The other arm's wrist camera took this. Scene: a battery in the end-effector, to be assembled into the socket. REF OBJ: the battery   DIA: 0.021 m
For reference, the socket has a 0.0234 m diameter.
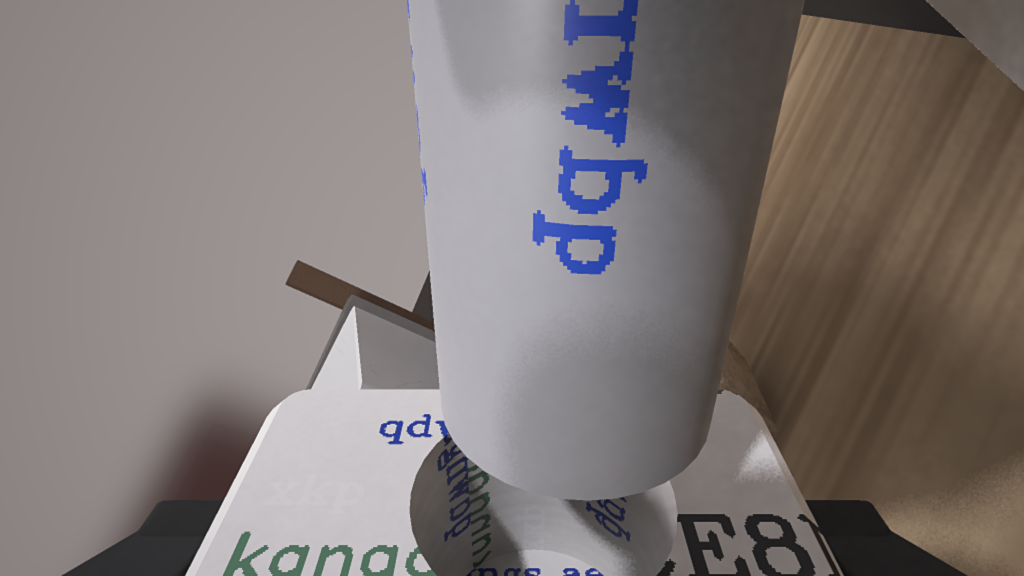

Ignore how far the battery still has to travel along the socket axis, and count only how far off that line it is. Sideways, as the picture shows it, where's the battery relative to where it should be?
Too far right
